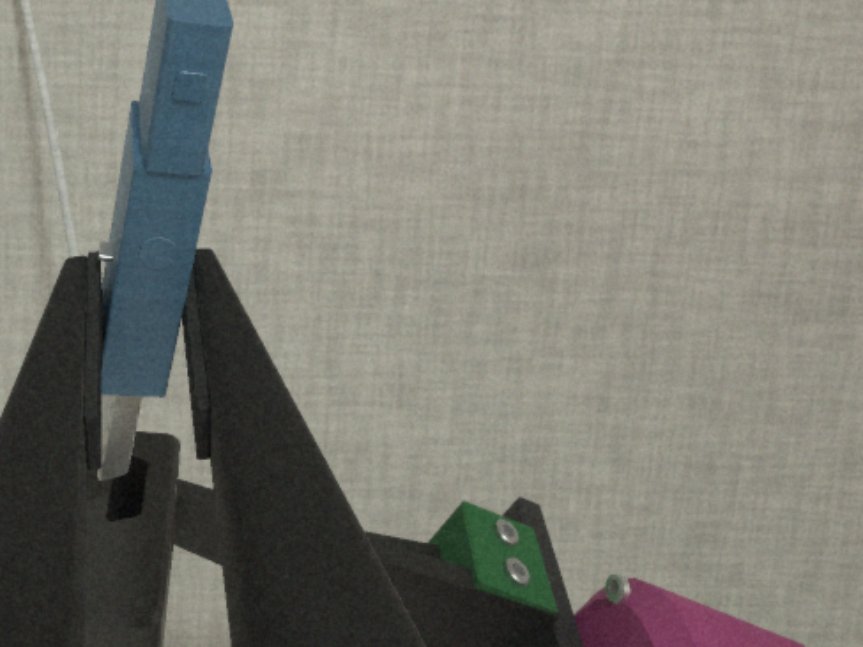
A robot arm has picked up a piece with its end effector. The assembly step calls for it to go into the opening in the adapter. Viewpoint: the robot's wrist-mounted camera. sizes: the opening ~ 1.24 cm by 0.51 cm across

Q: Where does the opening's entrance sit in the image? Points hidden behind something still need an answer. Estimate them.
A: [128, 485]
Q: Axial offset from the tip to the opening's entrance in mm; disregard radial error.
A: 12.0 mm
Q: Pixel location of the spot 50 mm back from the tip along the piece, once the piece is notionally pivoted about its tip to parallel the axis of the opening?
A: [121, 152]
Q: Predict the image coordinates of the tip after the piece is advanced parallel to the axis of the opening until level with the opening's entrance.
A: [110, 507]
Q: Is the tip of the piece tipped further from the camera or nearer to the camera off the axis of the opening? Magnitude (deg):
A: further, 1 deg
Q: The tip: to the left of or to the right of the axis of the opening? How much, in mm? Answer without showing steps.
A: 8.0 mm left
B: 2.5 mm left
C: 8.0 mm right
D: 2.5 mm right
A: B
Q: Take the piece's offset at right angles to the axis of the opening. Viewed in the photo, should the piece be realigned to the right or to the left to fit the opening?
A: Right
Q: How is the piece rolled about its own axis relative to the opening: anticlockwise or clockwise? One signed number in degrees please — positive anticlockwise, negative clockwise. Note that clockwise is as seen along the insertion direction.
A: 9
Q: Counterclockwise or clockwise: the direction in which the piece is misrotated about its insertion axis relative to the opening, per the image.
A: counterclockwise
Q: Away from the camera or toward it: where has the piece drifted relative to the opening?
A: Toward it
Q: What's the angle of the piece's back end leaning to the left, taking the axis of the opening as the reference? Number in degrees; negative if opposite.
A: -6
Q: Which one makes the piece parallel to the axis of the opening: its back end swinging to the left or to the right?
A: left
